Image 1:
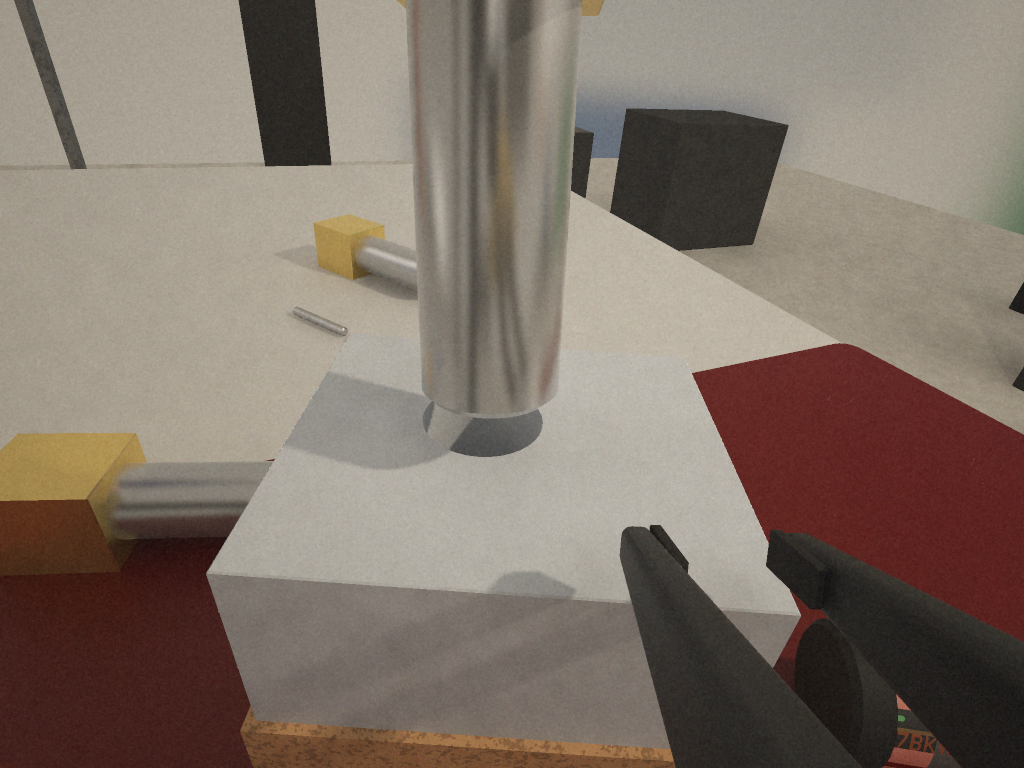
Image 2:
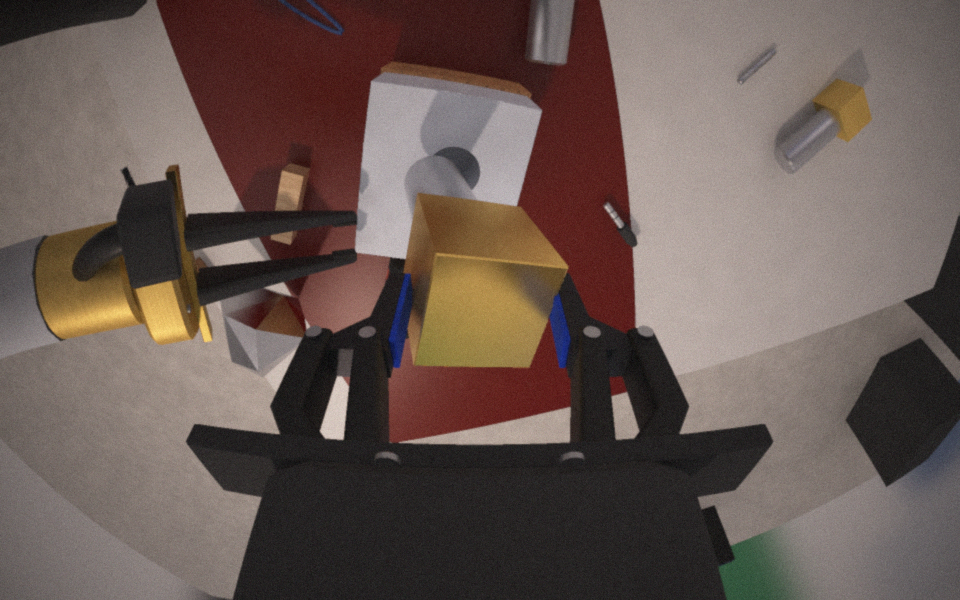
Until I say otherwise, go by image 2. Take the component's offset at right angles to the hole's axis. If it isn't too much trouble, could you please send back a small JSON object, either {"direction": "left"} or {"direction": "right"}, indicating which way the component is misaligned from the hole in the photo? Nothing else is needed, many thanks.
{"direction": "left"}
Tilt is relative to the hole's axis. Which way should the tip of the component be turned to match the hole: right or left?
Right
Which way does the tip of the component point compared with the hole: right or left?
Left
